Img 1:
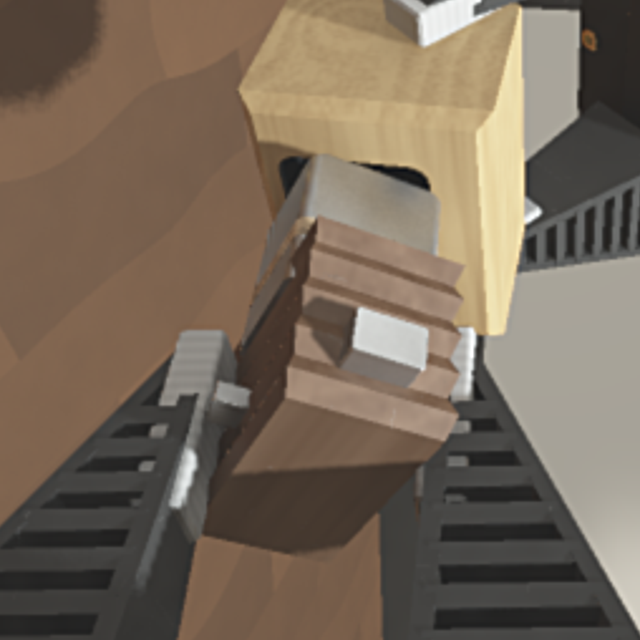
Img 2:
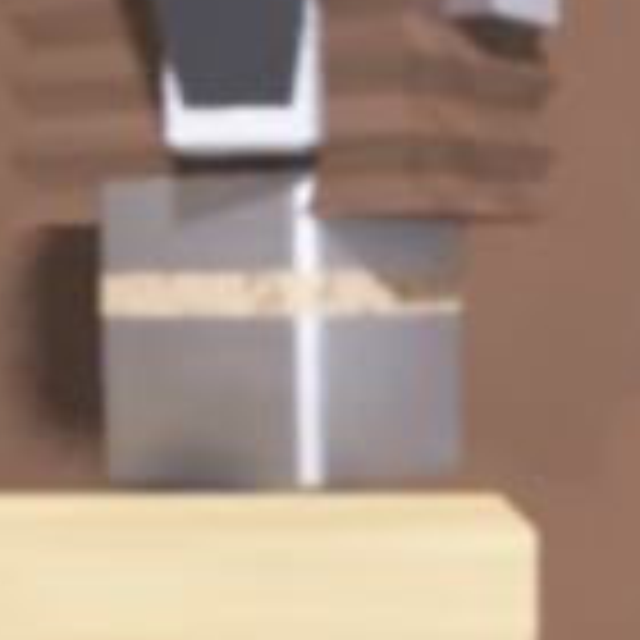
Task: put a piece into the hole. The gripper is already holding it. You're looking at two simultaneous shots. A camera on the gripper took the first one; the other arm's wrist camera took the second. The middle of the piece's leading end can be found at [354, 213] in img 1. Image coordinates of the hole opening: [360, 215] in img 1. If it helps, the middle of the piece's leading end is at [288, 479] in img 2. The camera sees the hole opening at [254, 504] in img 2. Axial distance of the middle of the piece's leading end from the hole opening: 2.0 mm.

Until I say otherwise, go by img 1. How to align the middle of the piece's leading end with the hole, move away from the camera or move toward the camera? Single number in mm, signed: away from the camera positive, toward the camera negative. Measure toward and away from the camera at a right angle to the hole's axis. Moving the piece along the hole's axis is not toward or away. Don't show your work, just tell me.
2.4

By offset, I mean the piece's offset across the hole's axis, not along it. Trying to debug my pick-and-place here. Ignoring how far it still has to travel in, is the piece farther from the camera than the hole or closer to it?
Closer

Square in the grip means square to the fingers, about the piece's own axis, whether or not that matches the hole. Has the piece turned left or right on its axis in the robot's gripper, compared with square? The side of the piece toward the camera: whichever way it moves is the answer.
right

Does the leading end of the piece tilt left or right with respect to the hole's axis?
left

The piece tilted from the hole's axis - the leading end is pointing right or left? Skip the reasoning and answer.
left

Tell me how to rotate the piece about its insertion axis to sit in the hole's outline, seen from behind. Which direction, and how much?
Counterclockwise, 30 degrees

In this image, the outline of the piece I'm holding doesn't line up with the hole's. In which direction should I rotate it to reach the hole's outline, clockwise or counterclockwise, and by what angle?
Counterclockwise, 30°.

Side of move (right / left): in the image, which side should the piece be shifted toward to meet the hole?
Right

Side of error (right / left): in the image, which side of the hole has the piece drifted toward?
Left

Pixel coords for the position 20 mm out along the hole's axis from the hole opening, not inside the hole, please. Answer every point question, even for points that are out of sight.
[322, 321]

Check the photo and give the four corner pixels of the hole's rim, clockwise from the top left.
[278, 157], [424, 170], [435, 269], [302, 255]

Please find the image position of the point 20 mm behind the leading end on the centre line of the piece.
[336, 322]

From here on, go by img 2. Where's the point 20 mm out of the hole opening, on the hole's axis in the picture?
[258, 247]

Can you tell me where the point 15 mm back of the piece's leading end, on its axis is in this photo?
[285, 284]

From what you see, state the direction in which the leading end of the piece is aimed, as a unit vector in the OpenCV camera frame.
[0.01, 1.00, 0.04]

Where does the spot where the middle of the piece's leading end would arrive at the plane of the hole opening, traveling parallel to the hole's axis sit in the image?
[288, 504]

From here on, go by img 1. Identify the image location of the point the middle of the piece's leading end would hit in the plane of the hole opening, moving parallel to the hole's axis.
[357, 203]

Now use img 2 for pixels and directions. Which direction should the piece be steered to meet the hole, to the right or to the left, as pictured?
It should be steered to the left.

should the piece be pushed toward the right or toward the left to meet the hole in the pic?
toward the left
